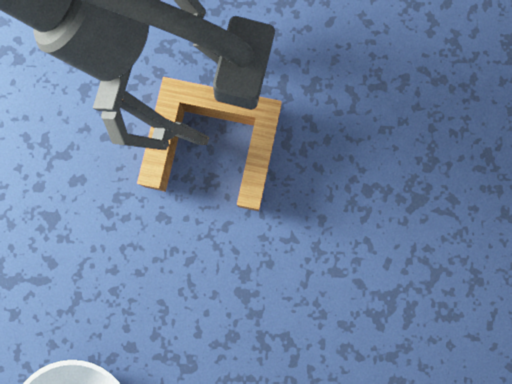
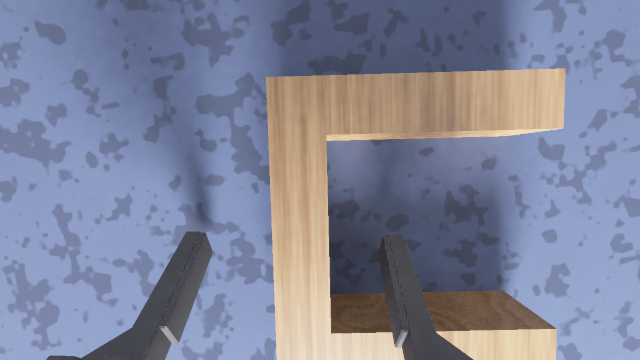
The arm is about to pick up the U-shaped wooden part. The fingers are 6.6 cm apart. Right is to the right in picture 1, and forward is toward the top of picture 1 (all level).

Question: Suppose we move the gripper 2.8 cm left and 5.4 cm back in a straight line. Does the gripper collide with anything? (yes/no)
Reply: yes
